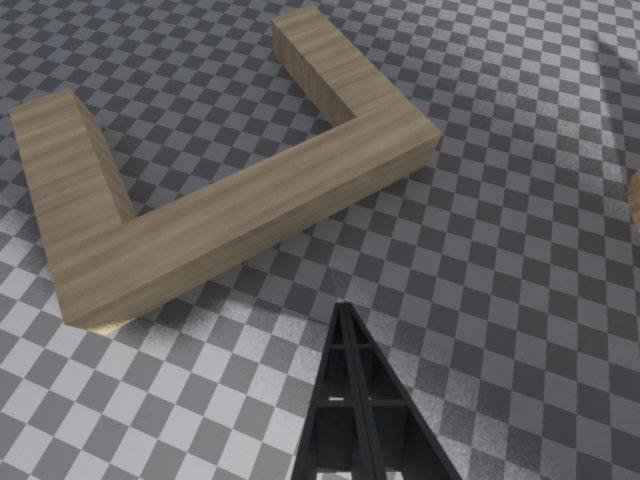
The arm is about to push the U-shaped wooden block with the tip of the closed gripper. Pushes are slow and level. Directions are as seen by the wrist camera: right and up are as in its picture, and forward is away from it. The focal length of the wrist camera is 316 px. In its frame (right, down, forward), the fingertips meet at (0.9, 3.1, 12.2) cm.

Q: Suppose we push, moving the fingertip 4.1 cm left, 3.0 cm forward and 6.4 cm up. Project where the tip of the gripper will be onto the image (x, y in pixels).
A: (251, 171)

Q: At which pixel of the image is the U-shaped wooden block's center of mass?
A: (240, 157)

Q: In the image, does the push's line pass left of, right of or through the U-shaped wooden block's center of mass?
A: Through it

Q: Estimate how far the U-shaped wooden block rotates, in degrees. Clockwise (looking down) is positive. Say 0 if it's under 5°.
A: 0

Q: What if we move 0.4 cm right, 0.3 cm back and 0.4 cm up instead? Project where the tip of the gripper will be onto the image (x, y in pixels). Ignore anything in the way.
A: (355, 312)
